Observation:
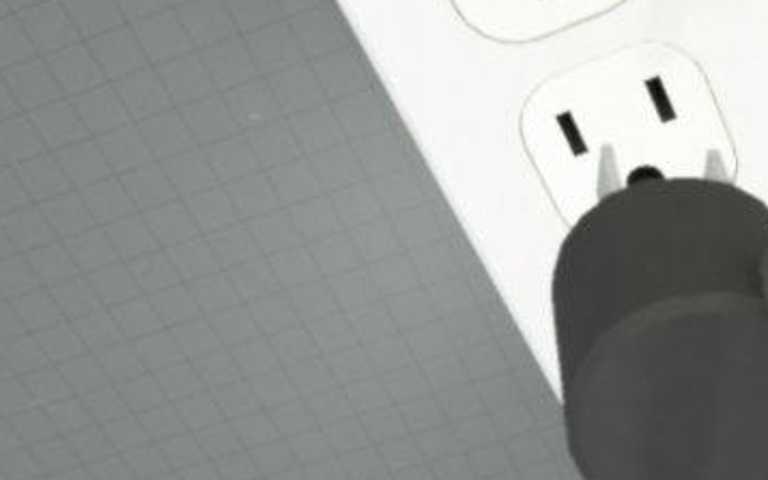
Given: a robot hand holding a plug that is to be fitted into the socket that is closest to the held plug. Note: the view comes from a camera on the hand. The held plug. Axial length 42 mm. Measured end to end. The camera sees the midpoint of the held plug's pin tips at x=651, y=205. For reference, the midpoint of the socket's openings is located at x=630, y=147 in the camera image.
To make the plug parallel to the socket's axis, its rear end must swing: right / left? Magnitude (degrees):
left, 2.8 degrees

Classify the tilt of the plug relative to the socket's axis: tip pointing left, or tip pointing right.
left

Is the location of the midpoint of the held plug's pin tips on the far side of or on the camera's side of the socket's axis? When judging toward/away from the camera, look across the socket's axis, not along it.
camera's side

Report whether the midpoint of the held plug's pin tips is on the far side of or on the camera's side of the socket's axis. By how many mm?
camera's side, 3.6 mm

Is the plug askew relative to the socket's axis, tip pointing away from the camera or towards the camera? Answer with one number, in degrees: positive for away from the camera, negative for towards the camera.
2.5

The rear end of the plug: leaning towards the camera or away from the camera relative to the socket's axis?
towards

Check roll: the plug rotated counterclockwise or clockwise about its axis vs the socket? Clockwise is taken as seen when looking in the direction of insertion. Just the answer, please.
clockwise

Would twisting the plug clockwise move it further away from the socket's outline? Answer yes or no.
Yes

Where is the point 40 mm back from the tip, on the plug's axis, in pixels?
x=704, y=407

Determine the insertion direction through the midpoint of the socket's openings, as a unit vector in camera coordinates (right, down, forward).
[-0.02, -0.57, 0.82]

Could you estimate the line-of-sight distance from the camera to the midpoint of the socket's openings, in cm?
18.6 cm

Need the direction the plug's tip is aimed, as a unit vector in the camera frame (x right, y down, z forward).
[-0.06, -0.53, 0.85]

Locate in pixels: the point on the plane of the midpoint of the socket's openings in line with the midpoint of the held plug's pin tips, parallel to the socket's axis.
x=638, y=122

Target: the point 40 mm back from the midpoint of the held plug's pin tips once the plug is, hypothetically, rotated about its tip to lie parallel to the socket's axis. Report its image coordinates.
x=685, y=424
